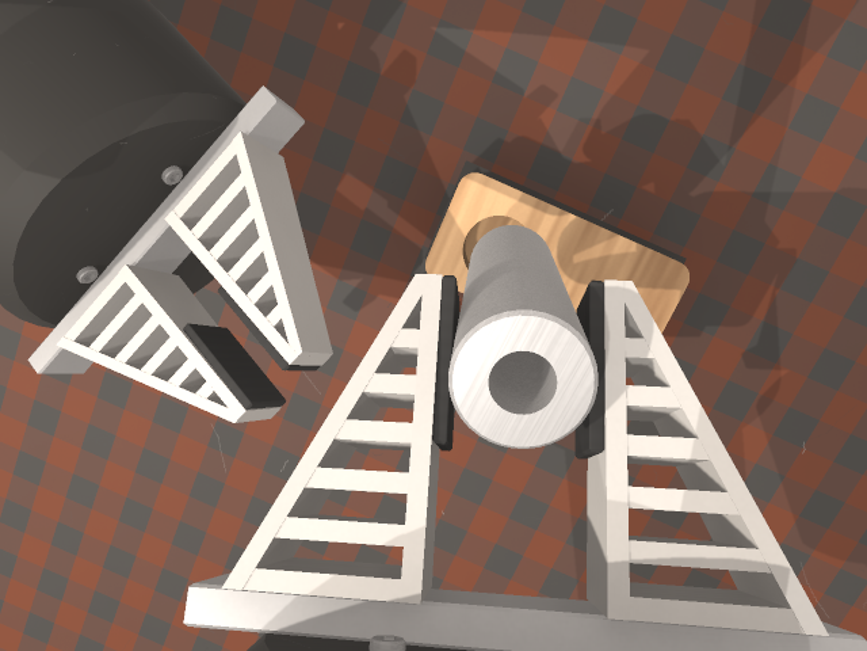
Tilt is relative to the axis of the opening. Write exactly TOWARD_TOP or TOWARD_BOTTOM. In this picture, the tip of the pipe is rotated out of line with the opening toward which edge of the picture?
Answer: TOWARD_TOP
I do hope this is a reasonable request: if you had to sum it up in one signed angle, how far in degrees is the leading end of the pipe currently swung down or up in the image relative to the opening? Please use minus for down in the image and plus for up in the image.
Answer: +5°
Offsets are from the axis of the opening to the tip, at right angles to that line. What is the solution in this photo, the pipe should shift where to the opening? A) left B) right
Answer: A
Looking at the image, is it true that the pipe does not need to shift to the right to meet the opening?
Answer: Yes
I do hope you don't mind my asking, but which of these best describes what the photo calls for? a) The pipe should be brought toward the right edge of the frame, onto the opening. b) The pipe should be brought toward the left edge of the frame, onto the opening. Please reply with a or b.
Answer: b
